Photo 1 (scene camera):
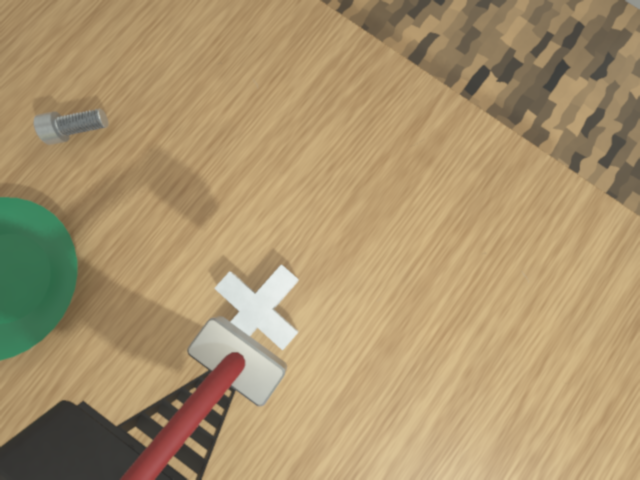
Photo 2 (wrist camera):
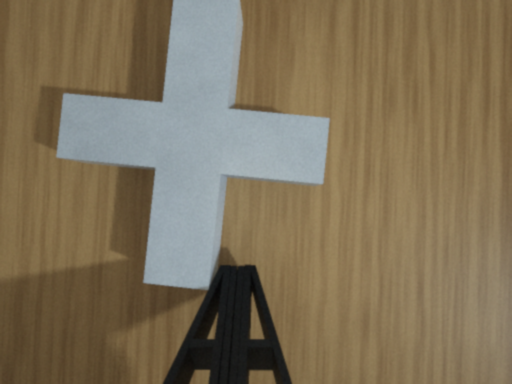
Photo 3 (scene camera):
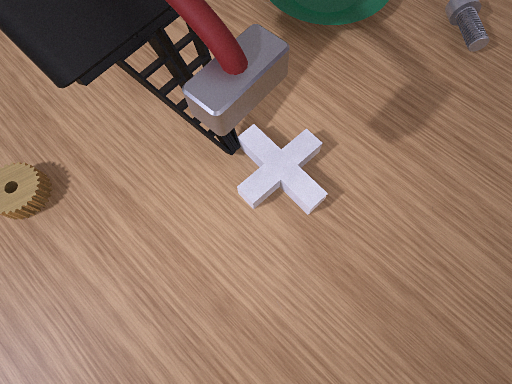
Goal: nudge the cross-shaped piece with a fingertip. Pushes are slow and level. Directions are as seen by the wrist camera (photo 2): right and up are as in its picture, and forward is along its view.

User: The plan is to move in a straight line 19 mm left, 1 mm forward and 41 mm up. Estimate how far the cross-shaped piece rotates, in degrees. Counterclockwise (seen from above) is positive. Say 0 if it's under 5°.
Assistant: -22

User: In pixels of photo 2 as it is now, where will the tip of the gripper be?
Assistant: (186, 161)

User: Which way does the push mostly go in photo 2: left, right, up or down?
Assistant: up

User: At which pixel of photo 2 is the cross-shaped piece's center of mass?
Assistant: (197, 142)

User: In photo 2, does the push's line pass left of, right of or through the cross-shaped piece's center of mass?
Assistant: Left of it
